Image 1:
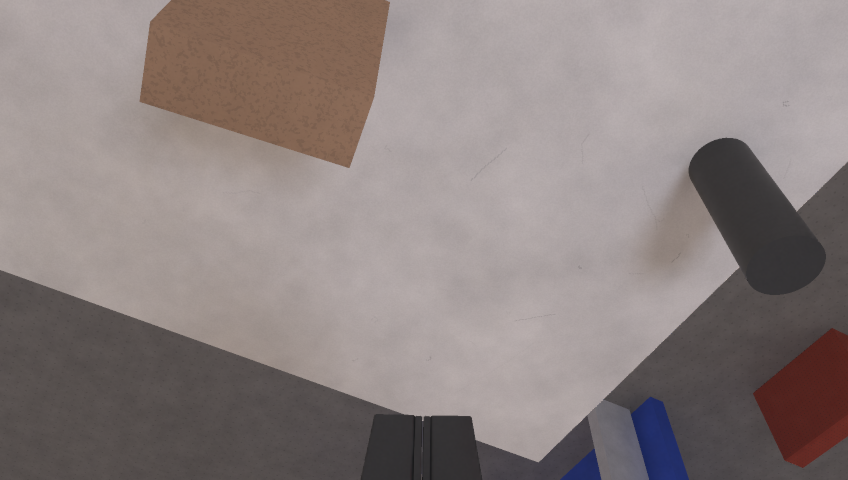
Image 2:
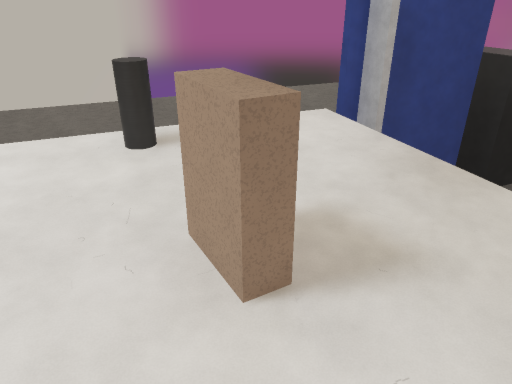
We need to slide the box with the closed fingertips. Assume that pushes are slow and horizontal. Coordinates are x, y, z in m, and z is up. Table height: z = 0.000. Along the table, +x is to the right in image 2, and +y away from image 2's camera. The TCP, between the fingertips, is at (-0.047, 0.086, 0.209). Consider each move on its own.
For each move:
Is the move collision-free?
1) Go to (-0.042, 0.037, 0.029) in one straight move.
No.
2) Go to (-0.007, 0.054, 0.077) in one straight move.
No.
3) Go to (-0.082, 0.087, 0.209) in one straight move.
Yes.
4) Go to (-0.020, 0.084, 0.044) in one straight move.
No.
